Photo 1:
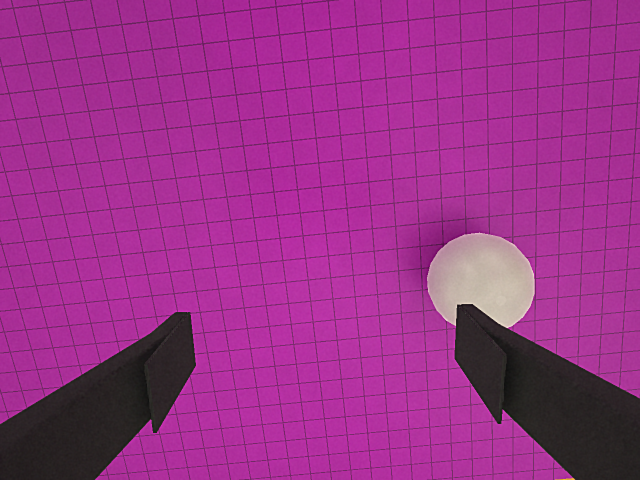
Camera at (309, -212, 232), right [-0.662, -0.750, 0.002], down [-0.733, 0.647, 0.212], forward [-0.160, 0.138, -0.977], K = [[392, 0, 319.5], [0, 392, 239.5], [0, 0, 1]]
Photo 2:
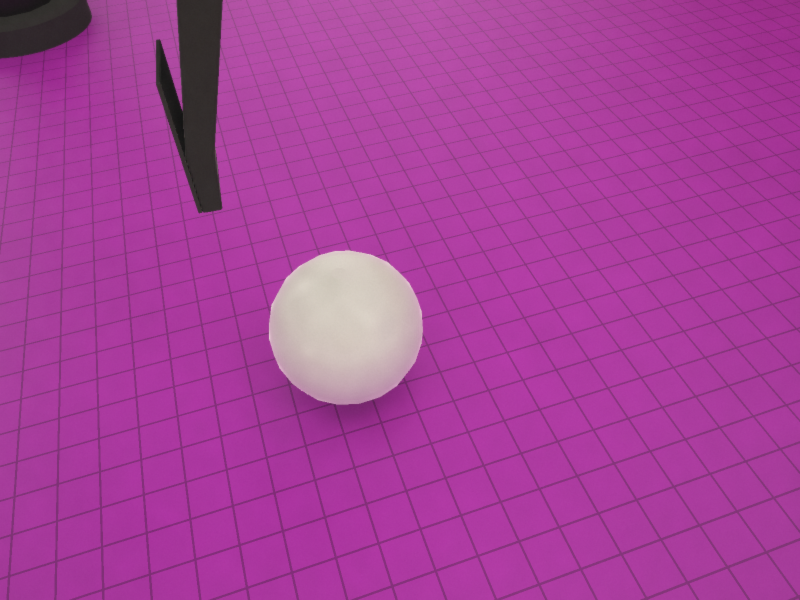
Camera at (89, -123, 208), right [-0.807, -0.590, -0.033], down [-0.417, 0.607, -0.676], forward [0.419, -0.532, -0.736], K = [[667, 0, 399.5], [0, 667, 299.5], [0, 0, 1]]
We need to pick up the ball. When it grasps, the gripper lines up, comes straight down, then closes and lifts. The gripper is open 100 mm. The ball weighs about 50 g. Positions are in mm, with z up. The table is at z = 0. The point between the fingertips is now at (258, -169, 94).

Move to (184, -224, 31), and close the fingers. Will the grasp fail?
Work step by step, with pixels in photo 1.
Open fingertips: (396, 317) and (578, 312)
Their height above the table: 31 mm
Way in: clear.
The fingers overlap it by 22 mm from their tips.
Width at the pads: 50 mm
Once gripped, the pads press on it about 15° from head-on.
Weight: about 50 g
Center of mass: (478, 282), 16 mm horizontally from the middle of where it's gripped
The pads can hold that.
Answer: No.

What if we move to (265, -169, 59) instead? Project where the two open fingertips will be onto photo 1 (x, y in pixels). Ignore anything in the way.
(206, 294) and (420, 288)

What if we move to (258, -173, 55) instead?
(225, 295) and (435, 290)

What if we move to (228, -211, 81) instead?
(327, 312) and (570, 305)
